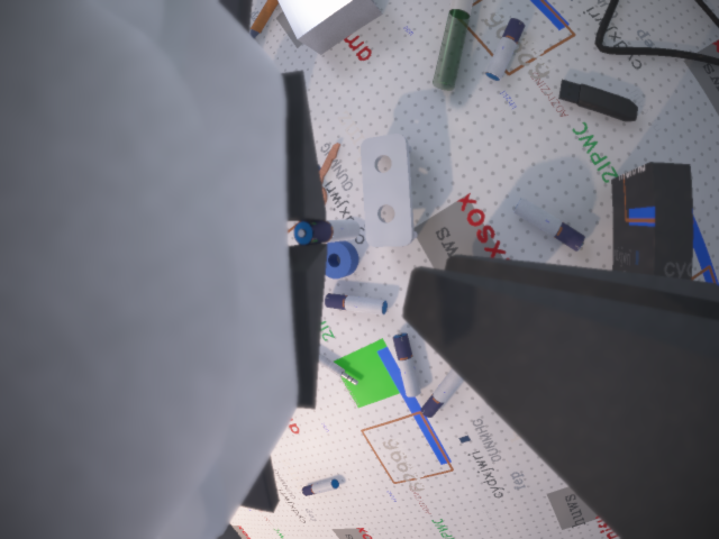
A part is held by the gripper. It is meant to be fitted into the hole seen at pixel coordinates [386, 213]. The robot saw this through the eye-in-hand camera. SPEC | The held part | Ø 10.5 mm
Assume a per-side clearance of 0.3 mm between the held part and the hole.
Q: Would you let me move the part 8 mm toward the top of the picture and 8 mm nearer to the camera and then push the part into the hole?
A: Yes. It's already straight, so go ahead.
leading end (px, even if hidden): (351,229)
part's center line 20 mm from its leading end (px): (332,230)
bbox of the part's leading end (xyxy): [343, 219, 360, 239]
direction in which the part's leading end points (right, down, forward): [0.44, -0.13, 0.89]
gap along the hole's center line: 30 mm
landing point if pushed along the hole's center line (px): (374,227)
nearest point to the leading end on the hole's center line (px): (364,213)
